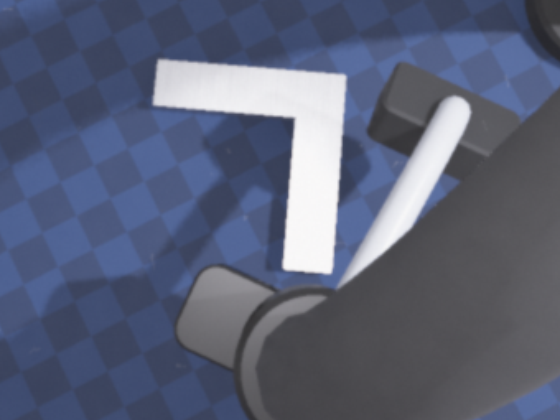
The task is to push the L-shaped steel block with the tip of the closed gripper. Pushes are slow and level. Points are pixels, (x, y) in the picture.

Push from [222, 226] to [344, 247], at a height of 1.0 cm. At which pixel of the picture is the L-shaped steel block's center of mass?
[277, 137]

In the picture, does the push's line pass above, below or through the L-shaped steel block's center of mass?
Below it

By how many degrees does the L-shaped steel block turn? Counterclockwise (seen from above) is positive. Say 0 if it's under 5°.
26
